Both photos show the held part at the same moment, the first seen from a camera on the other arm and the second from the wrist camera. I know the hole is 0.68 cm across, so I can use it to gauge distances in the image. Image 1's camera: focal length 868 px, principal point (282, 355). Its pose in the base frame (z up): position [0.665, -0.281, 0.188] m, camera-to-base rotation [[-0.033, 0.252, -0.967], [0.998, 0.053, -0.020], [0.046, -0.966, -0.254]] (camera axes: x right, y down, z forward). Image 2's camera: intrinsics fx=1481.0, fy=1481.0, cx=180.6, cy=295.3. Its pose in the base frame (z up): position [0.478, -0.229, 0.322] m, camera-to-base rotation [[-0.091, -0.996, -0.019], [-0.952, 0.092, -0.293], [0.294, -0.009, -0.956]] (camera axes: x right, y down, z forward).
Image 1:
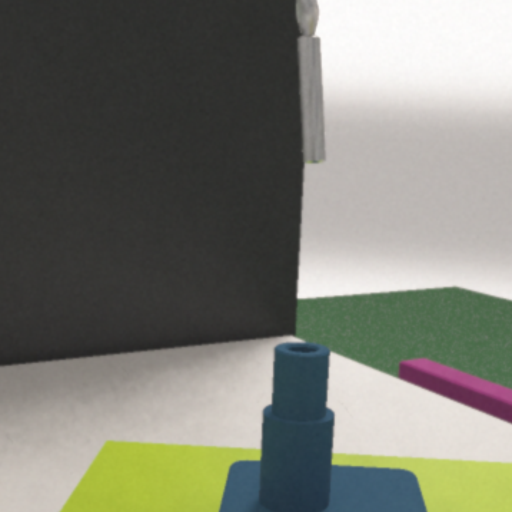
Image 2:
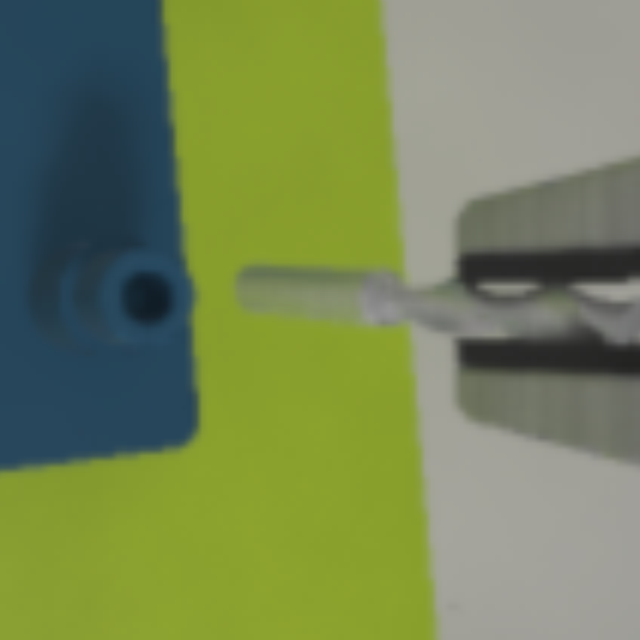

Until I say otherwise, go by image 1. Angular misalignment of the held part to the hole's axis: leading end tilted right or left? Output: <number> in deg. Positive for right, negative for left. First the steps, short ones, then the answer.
Leading end at (314, 163)
30 mm back along its center line: (307, 14)
If it were straight, that would be at (323, 13)
The difference has a component of 15.1 px left
At about 4.85 px/mm, that's 15.1 / 4.85 = 3.1 mm
Its rear end leans asin(3.1 / 30) = 6° that way, so its leading end points right
=> +6
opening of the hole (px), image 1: (302, 348)
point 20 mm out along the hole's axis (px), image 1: (306, 260)
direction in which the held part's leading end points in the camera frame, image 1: [0.06, 0.98, 0.19]
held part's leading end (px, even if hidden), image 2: (253, 287)
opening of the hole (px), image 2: (149, 296)
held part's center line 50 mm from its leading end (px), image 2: (568, 313)
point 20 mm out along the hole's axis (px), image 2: (196, 295)
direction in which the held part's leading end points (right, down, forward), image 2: [-0.40, -0.04, 0.92]
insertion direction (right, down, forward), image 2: [-0.29, 0.01, 0.96]
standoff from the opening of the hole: 41.0 mm
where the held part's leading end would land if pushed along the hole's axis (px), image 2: (144, 292)
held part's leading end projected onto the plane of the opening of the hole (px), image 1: (304, 348)

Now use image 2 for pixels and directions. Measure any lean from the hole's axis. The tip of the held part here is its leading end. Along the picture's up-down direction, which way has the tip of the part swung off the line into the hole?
Upward

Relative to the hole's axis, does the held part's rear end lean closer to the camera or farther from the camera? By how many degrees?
farther, 6 degrees

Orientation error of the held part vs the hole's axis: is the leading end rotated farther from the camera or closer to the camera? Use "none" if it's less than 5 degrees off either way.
closer
